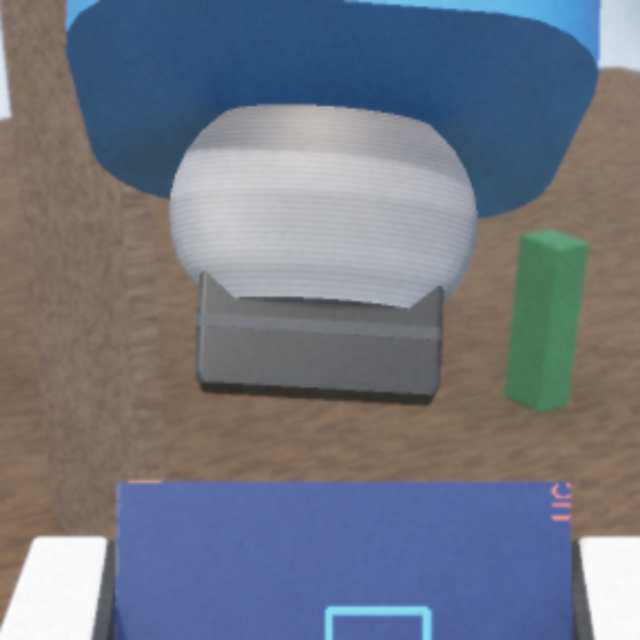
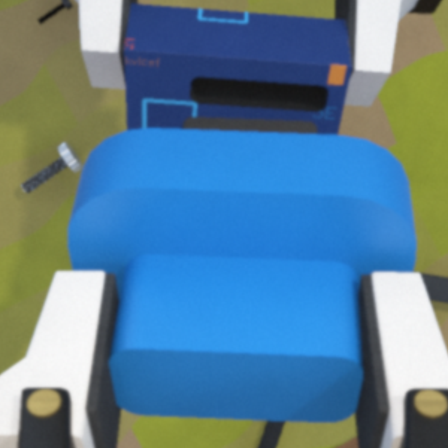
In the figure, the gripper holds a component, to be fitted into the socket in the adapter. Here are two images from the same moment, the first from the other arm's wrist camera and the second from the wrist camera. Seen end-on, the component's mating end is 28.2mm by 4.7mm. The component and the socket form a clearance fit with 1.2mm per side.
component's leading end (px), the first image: (317, 394)
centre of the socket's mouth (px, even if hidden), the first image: (298, 500)
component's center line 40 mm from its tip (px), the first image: (331, 63)
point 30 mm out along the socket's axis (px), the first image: (299, 249)
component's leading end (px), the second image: (250, 127)
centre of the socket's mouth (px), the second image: (259, 94)
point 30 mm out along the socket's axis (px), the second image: (260, 185)
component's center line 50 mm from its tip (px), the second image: (240, 304)
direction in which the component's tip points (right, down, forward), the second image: [0.04, -0.77, 0.63]
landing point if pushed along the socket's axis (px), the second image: (250, 92)
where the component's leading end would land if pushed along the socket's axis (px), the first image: (316, 499)

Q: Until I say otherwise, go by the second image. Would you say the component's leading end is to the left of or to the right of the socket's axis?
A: left

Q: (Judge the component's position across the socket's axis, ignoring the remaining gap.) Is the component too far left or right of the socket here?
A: left

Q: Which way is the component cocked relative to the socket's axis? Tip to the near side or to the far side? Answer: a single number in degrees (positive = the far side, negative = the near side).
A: +1

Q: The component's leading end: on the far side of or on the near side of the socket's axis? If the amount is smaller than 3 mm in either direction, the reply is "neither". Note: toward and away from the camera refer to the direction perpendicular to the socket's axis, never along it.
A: neither

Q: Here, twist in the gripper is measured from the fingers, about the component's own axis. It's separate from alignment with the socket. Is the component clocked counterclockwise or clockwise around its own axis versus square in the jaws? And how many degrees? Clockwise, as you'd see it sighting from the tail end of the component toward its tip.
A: 0 degrees

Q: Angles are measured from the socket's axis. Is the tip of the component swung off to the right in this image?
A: Yes.

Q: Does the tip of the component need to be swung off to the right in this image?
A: No.

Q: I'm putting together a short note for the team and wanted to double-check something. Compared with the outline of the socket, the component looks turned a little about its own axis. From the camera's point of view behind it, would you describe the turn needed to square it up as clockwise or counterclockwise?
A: Clockwise

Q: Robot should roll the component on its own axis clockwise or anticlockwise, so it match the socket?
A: clockwise
